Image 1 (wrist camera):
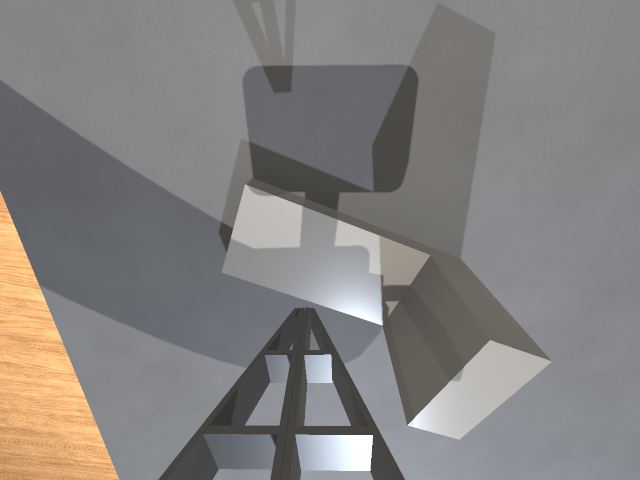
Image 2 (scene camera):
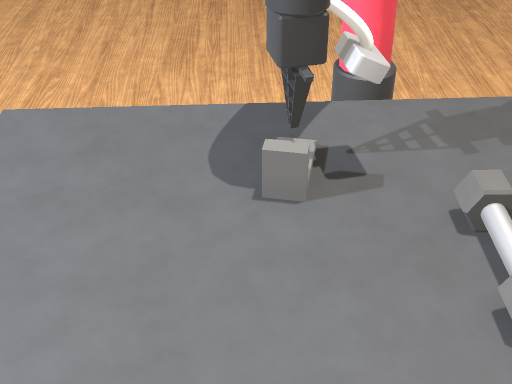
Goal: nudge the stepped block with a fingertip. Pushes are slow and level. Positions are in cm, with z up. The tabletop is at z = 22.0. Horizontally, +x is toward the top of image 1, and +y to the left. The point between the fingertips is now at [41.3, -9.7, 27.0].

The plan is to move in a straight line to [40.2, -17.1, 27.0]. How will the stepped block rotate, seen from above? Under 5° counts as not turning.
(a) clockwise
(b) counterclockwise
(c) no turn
a

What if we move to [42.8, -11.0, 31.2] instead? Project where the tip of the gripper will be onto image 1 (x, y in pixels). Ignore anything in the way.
[357, 435]

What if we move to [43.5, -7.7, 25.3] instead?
[249, 239]

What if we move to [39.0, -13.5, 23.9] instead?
[390, 310]
